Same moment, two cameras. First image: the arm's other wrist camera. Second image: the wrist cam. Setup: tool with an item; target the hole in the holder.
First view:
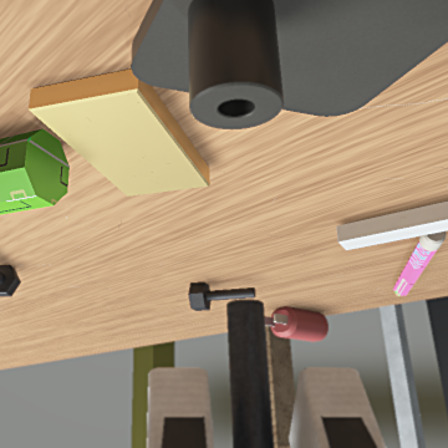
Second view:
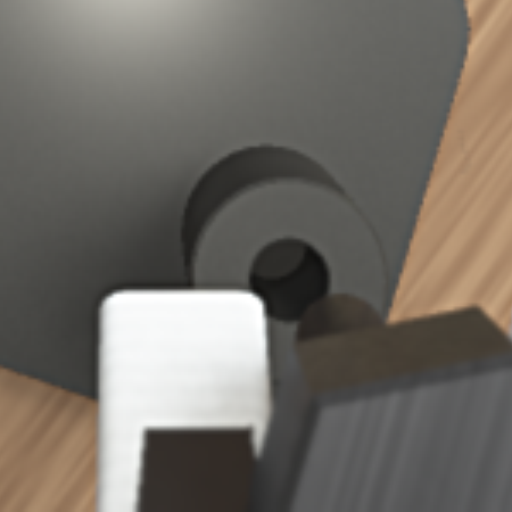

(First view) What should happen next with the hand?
Shift the item 3.3 mm nearer to the camera. Then guide it straight in.
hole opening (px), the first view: (236, 109)
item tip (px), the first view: (244, 302)
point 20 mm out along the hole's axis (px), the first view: (242, 208)
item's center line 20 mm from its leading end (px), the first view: (252, 433)
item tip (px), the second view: (340, 341)
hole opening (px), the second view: (289, 281)
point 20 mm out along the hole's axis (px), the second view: (314, 336)
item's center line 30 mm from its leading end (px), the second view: (417, 489)
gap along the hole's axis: 35.7 mm
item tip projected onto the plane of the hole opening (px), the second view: (289, 242)
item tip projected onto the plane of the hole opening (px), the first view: (234, 117)
